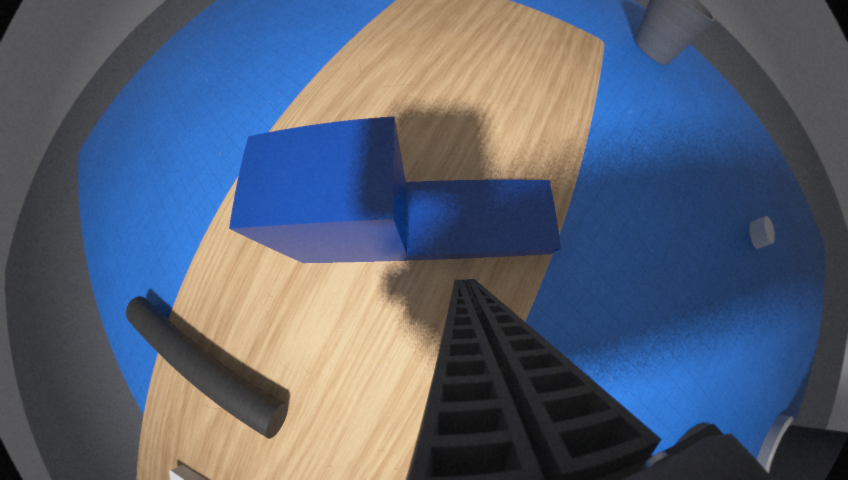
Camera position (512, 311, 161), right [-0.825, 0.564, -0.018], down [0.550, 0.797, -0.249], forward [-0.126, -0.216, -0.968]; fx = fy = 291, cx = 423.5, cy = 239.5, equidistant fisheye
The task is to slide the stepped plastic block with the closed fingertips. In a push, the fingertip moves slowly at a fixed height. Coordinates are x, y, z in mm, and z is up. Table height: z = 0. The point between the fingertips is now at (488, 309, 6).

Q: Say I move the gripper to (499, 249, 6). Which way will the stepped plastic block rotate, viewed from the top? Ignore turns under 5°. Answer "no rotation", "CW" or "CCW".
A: CCW
